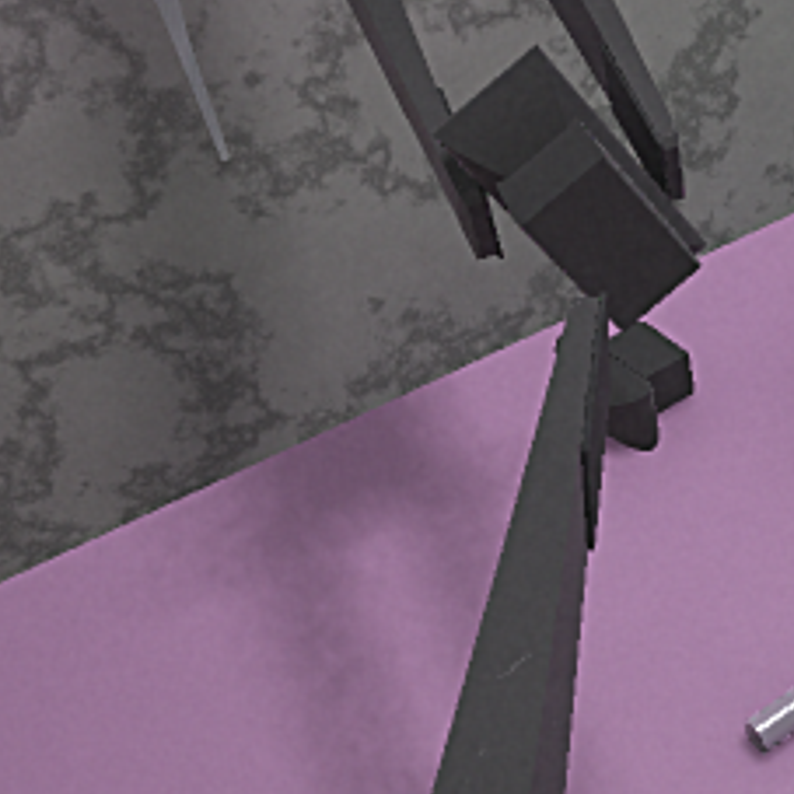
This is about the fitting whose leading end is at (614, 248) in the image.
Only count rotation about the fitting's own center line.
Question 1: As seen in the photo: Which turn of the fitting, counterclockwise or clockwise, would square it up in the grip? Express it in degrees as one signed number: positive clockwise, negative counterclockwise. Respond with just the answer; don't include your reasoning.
26

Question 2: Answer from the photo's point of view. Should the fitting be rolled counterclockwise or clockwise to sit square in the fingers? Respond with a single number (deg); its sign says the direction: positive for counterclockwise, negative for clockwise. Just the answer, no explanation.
-26

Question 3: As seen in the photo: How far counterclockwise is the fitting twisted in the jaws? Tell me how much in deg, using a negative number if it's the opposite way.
26
